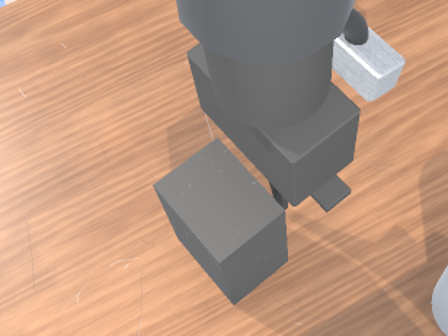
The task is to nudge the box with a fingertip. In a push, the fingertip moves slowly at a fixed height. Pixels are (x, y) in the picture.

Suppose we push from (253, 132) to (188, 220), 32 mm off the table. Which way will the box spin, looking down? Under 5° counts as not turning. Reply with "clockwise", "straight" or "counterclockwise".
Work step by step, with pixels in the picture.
In the picture, it goes mostly down.
The center of mass is at (226, 226). Projected to the push's height, it's at (228, 233).
The push's line passes left of the center of mass.
Pushing down, left of the center of mass, turns it counterclockwise.
Answer: counterclockwise
